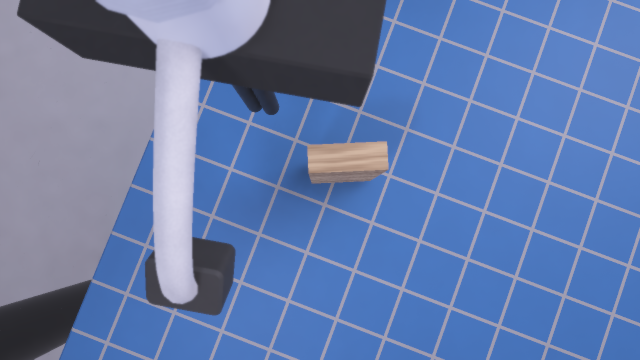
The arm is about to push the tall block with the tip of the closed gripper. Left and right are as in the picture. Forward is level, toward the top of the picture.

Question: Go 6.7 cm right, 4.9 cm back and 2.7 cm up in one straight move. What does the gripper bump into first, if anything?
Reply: The tall block
